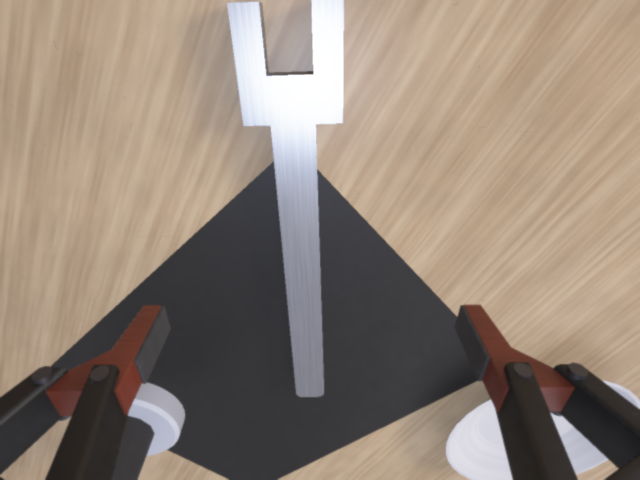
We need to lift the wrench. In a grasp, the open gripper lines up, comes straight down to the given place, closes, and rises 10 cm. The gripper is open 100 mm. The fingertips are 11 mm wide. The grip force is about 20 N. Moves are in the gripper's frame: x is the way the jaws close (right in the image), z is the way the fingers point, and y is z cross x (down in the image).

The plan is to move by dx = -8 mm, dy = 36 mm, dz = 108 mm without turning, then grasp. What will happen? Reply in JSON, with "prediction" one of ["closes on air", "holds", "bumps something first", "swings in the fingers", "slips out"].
{"prediction": "holds"}

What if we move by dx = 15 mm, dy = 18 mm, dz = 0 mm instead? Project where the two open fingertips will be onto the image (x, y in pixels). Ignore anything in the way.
[219, 353] and [487, 352]

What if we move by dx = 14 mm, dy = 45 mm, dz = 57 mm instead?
[246, 305] and [430, 304]

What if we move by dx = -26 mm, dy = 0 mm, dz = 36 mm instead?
[134, 258] and [369, 258]

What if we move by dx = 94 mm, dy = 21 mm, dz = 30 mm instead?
[411, 304] and [631, 303]

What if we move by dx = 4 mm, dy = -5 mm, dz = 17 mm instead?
[189, 274] and [454, 274]

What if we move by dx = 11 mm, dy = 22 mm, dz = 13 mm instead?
[216, 333] and [460, 331]

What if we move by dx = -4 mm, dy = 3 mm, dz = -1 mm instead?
[155, 326] and [444, 325]
